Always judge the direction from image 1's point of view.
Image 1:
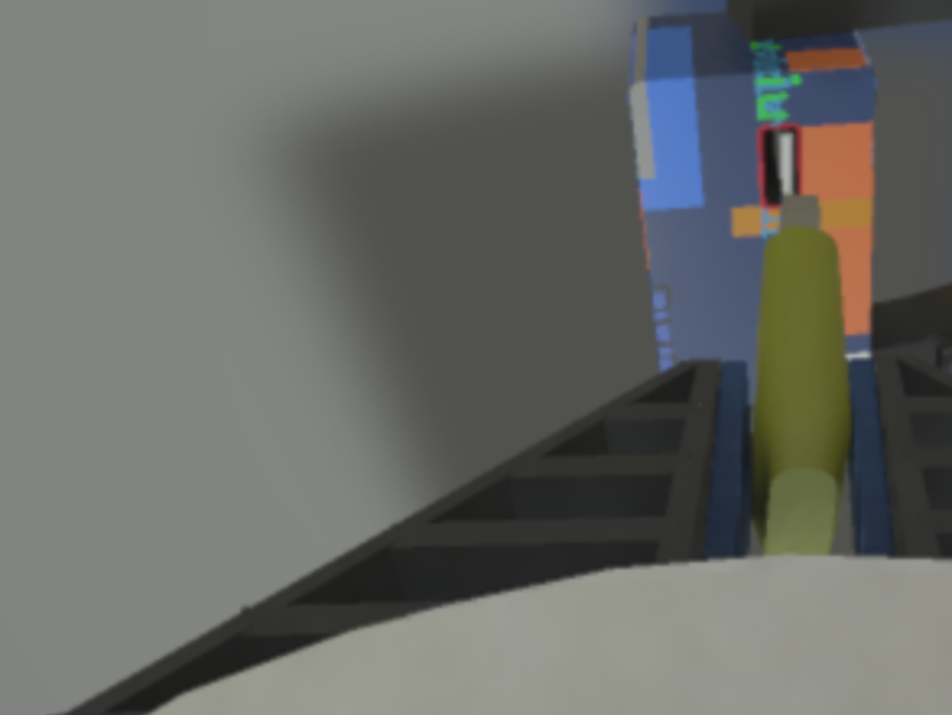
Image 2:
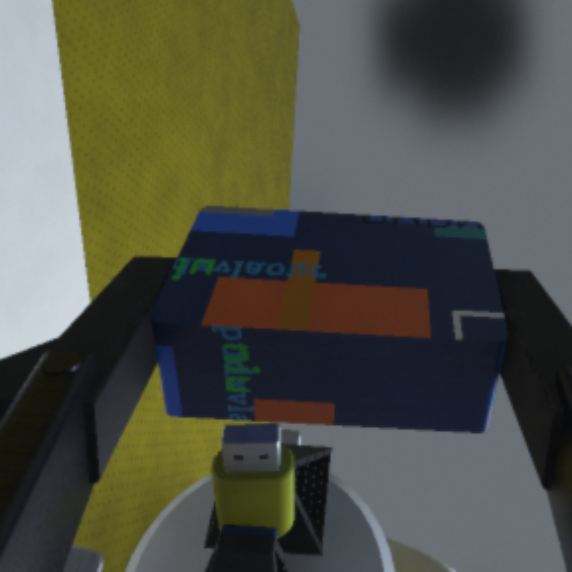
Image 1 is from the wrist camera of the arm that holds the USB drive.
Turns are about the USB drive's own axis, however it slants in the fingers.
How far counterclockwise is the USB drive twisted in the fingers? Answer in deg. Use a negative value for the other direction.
-6
